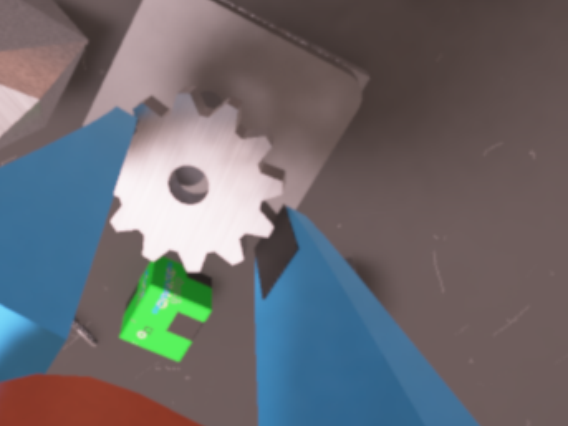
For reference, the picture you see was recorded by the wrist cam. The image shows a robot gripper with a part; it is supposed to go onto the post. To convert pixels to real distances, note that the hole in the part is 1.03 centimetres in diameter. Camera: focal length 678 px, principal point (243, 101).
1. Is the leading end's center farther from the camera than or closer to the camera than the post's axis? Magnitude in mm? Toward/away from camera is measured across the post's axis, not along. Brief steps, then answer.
Leading end at (195, 173), post at (187, 169)
Gap along the axis ≈ 4.7 mm
Pushed straight on, it lands at (197, 166)
Its miss has a component of 6.0 px closer to the camera
Scale that way ≈ 3.59 px/mm
Offset = 6.0 / 3.59 = 1.7 mm
Final answer: 1.7 mm closer

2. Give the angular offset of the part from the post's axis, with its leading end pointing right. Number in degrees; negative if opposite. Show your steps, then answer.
Leading end at (195, 173)
10 mm back along its center line: (186, 188)
If it were straight, that would be at (190, 191)
The difference has a component of 5.0 px left
At about 4.29 px/mm, that's 5.0 / 4.29 = 1.2 mm
Its rear end leans asin(1.2 / 10) = 7° that way, so its leading end points right
Final answer: +7

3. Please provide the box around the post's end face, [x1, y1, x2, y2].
[168, 152, 205, 186]

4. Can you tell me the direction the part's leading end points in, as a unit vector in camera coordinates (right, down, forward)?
[0.16, -0.25, 0.96]
